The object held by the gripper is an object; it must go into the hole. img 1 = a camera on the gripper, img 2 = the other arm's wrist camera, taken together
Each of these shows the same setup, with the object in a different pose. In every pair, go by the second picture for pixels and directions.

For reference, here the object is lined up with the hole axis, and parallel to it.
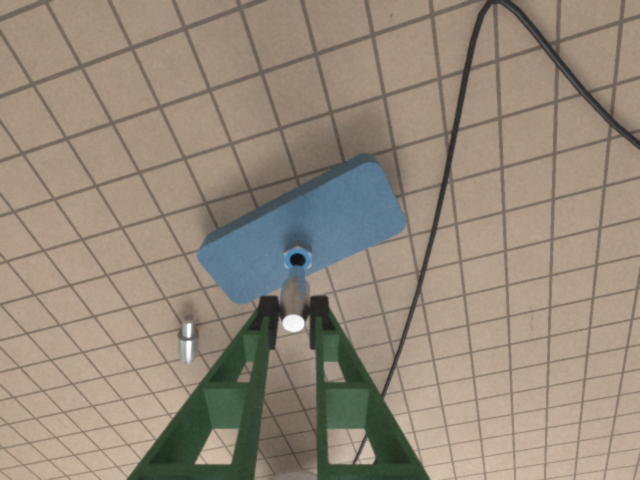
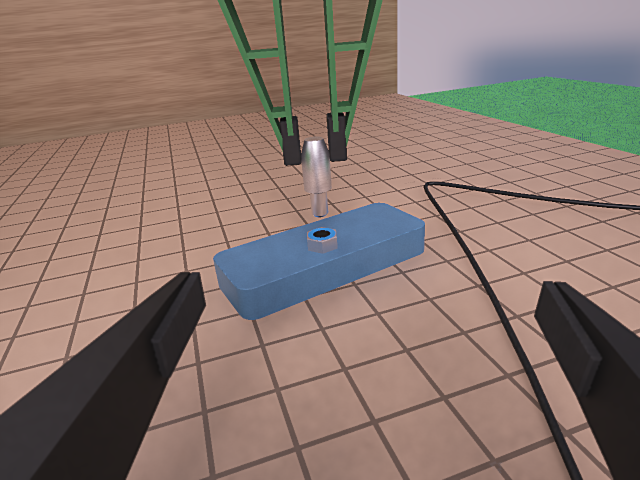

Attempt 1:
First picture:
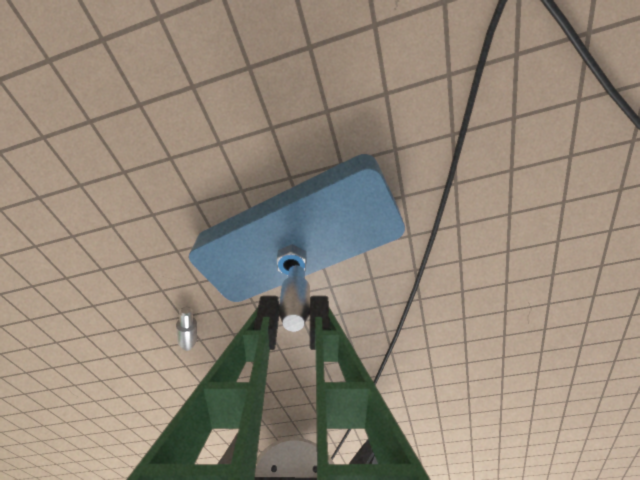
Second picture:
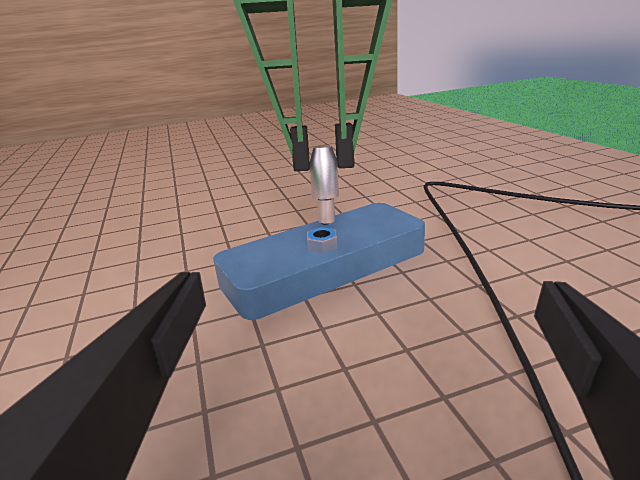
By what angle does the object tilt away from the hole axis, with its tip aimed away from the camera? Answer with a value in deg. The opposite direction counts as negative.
-8
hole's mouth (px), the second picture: (321, 233)

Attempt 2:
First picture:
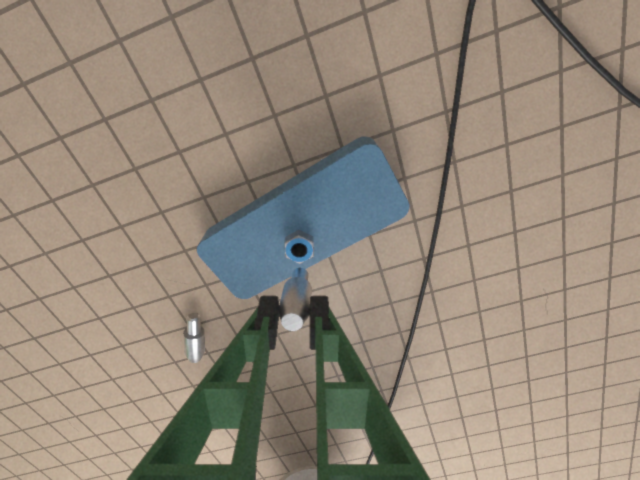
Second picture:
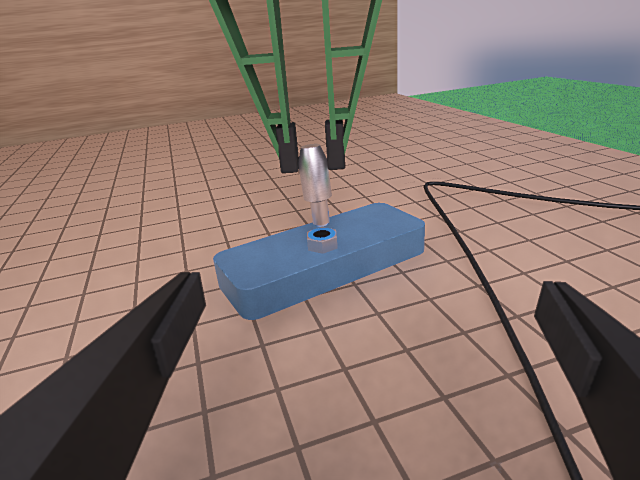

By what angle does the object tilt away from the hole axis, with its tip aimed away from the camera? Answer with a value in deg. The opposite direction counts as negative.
-3
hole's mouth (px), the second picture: (321, 233)

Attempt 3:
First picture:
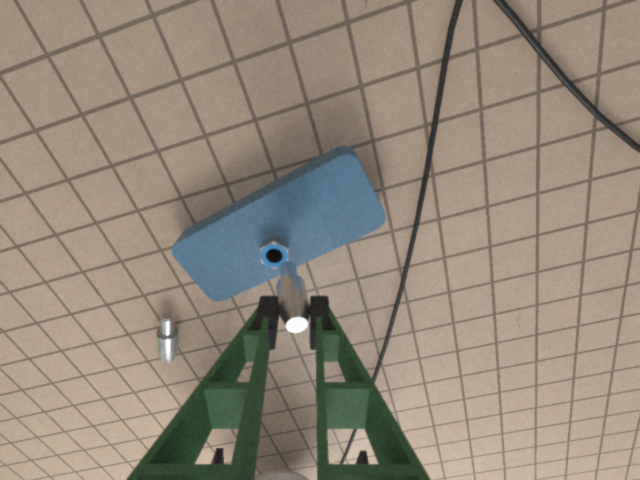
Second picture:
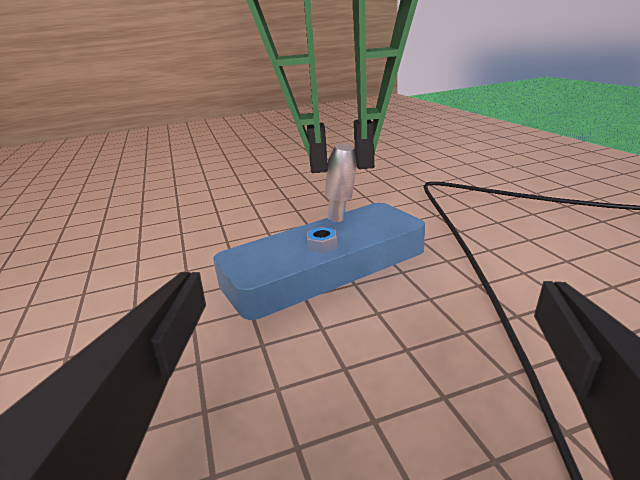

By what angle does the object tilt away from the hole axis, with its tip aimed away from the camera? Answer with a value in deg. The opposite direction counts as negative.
7
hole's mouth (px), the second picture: (321, 233)

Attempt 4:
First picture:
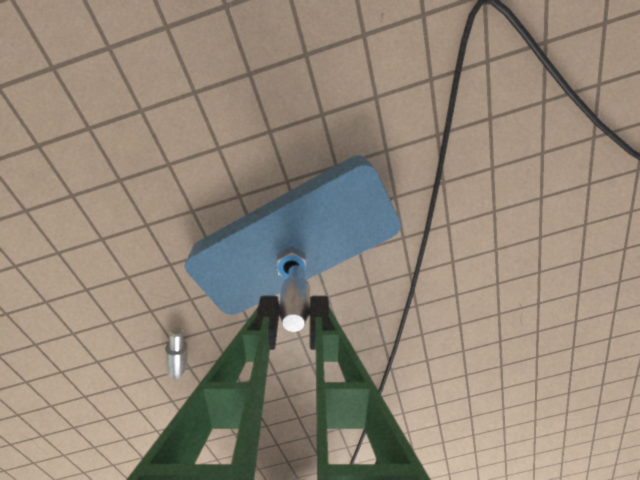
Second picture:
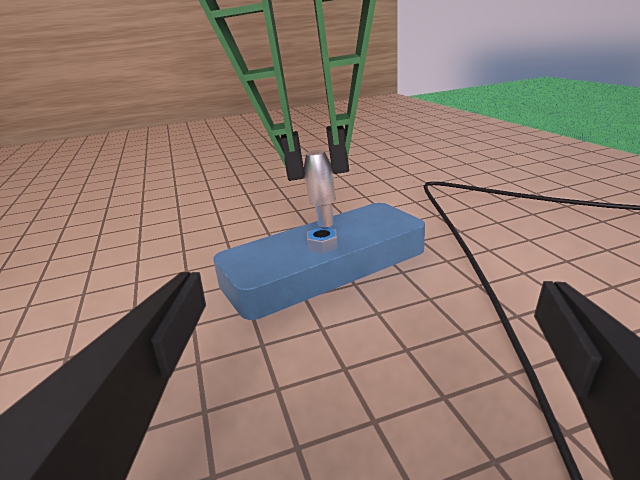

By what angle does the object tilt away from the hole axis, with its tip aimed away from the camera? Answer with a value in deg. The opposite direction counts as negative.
0
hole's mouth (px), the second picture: (321, 233)
